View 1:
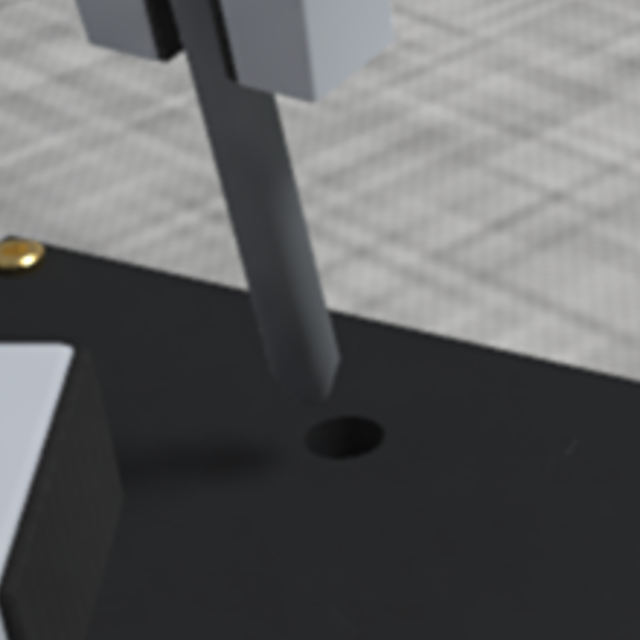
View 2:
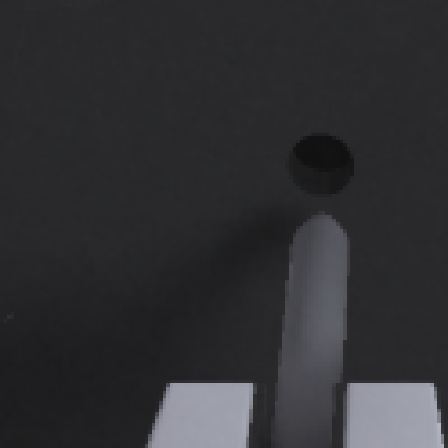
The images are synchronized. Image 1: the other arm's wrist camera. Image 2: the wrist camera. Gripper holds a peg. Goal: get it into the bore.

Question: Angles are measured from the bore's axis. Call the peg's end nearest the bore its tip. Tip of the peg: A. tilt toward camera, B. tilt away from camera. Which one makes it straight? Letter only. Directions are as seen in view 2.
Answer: B
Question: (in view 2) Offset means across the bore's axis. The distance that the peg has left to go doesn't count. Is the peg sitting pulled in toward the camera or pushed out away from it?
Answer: Pushed out away from the camera, 4.0 mm.
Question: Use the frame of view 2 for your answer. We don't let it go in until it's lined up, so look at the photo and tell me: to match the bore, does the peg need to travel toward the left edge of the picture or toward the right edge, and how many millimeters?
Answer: Toward the left edge, 0.9 mm
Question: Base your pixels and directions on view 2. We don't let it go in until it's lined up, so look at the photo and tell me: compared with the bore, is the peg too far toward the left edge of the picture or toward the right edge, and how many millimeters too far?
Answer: Toward the right edge, 0.9 mm
